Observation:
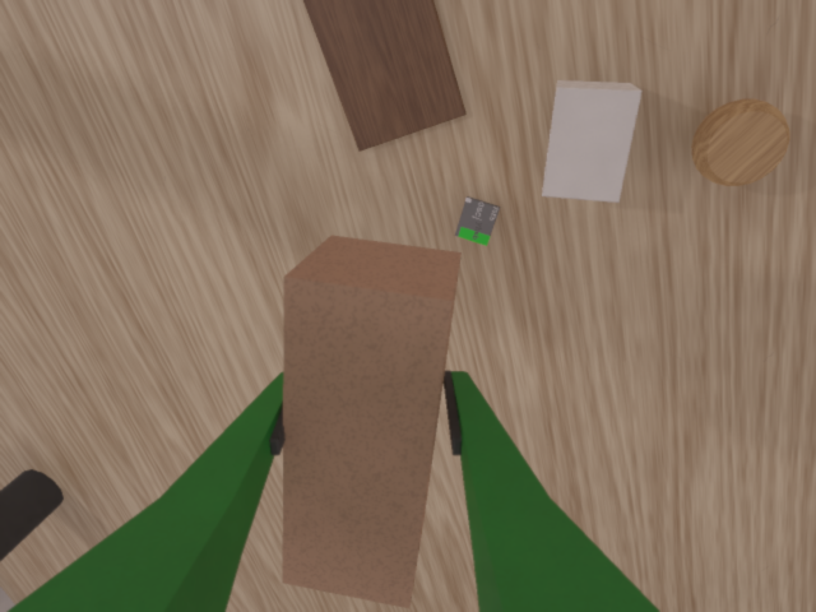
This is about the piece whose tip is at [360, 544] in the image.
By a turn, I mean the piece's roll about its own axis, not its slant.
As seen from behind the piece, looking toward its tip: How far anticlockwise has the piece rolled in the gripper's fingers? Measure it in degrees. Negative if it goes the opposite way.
-8
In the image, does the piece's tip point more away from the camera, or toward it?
away
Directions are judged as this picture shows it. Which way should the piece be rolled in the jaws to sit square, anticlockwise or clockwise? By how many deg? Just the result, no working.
anticlockwise, 8°
